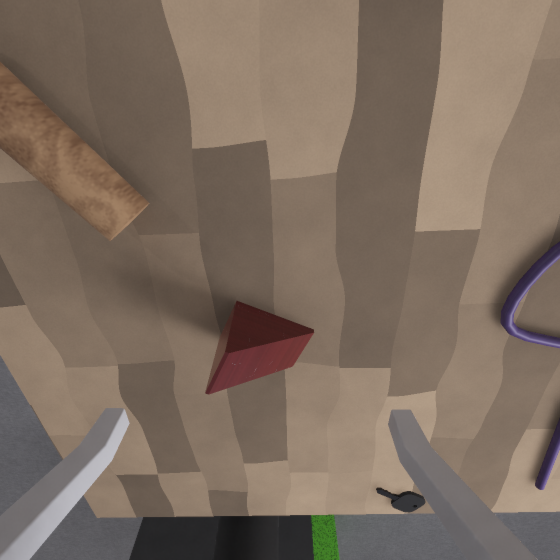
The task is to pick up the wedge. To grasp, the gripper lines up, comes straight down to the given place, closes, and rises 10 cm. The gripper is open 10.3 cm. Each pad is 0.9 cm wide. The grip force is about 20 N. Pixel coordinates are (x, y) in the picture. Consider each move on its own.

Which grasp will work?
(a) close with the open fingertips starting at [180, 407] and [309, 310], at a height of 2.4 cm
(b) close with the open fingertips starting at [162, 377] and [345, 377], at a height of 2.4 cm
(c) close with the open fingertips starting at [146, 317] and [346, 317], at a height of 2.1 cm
(a)

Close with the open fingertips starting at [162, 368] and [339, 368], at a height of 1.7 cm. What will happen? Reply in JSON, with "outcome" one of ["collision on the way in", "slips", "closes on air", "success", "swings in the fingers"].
{"outcome": "slips"}

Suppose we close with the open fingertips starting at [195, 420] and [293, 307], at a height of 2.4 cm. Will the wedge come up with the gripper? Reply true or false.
true

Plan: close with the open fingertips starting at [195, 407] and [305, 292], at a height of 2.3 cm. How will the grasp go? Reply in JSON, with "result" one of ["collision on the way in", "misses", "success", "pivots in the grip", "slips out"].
{"result": "success"}
